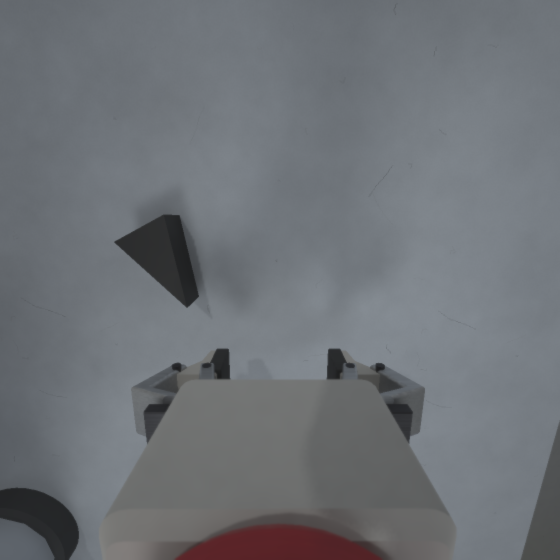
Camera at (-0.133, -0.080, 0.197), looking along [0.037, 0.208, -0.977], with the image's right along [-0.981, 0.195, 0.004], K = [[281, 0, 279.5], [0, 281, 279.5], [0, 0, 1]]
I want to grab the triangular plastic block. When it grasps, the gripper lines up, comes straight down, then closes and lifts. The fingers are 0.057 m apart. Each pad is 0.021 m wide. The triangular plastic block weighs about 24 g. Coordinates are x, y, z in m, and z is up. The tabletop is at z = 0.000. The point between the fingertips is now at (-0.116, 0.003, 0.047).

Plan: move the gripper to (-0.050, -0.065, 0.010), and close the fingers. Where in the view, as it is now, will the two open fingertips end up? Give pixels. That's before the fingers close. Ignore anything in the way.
(120, 266) and (205, 266)

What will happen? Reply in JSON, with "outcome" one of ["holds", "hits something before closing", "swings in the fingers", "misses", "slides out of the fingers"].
{"outcome": "holds"}
